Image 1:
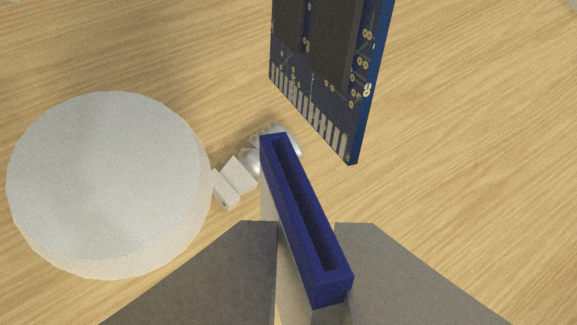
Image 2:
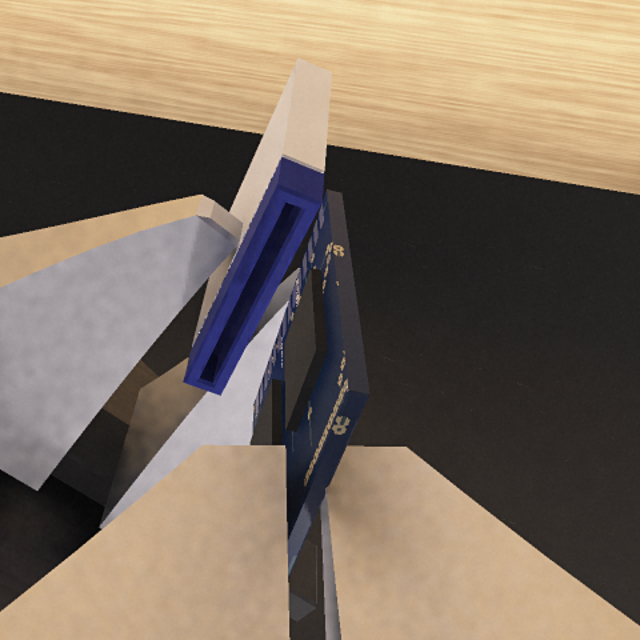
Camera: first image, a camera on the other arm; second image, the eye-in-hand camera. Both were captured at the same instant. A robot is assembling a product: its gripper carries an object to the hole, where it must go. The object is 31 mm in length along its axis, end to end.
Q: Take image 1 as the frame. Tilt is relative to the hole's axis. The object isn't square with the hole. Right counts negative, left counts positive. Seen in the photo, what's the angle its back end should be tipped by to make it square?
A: 2°
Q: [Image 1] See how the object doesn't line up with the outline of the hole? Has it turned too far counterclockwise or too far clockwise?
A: counterclockwise
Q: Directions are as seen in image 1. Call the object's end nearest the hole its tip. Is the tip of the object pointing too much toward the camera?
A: Yes
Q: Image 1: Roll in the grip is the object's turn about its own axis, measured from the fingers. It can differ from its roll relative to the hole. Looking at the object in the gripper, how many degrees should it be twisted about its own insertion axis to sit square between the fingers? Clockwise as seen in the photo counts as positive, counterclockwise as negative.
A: -15°
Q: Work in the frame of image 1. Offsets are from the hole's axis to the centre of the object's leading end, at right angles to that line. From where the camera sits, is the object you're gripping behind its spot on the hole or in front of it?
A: Behind
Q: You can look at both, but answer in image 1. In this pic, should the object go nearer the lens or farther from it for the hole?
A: Nearer
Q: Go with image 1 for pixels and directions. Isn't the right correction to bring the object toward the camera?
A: Yes
